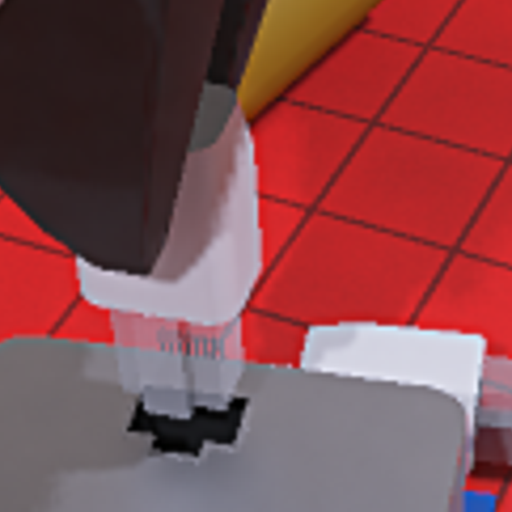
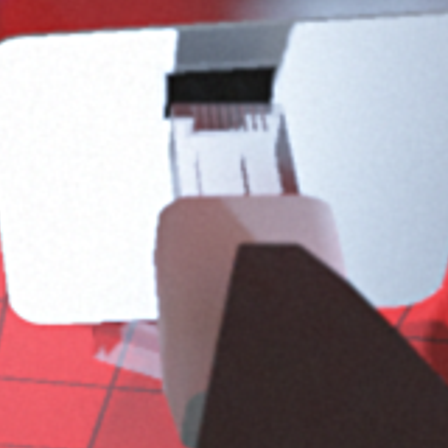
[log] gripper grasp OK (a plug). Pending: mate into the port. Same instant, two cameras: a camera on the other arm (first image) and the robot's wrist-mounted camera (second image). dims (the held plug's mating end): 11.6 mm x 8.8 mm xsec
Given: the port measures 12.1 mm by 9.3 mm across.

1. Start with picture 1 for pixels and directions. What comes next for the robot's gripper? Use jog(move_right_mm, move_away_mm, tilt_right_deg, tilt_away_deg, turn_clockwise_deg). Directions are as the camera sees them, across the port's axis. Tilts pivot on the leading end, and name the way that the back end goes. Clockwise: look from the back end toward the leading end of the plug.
jog(0.0, -0.1, 0, 0, -4)
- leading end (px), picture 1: (183,380)
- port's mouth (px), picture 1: (188,414)
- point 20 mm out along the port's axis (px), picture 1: (172,282)
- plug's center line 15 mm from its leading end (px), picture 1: (171,279)
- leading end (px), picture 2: (223,126)
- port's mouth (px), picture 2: (218,93)
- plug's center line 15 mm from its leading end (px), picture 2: (239,232)
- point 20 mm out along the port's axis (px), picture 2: (239,229)
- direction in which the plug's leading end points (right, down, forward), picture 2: [0.00, -0.74, 0.67]
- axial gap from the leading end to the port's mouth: 5 mm
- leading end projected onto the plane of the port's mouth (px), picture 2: (218,92)
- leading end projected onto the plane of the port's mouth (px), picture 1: (187,414)
